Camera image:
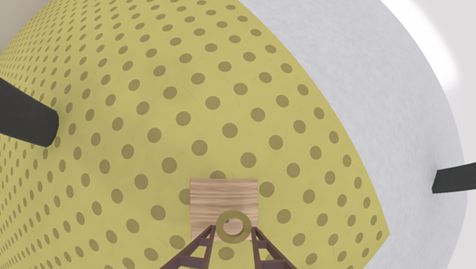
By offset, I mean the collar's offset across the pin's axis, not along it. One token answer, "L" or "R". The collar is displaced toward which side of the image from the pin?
R
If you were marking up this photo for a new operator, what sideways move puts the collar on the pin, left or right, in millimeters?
Left, 3.9 mm
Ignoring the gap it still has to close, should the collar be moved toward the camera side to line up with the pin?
Yes
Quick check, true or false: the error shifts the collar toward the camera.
False
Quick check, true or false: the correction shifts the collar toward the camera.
True
